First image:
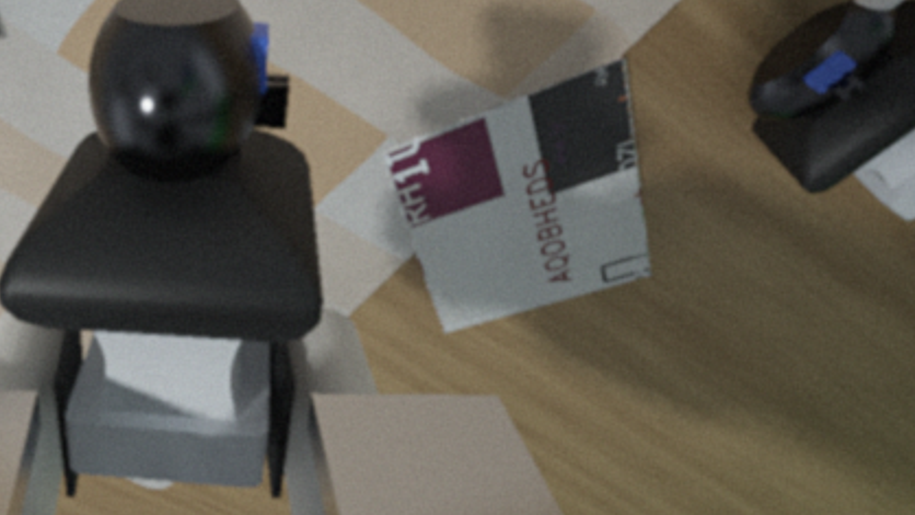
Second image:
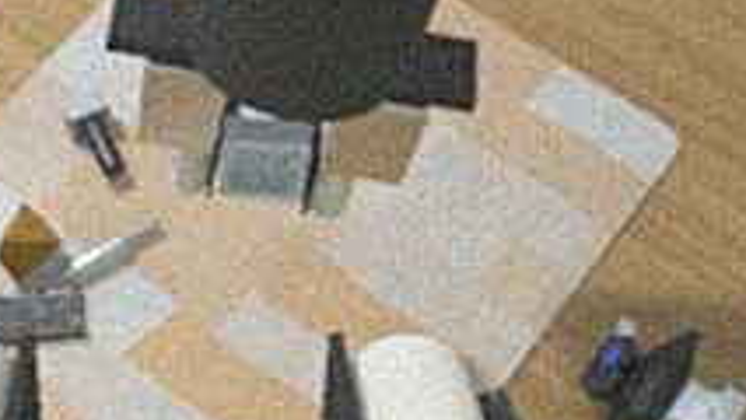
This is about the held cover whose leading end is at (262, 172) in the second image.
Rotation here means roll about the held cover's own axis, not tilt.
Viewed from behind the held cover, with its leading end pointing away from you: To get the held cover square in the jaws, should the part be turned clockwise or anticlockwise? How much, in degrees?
Anticlockwise, 6°

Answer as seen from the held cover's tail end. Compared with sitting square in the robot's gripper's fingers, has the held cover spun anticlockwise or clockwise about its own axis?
Clockwise

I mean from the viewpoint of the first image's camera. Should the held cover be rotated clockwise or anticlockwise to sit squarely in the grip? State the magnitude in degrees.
Anticlockwise, 6°

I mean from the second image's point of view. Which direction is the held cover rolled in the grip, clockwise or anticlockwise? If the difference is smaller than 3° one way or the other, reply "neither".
Anticlockwise
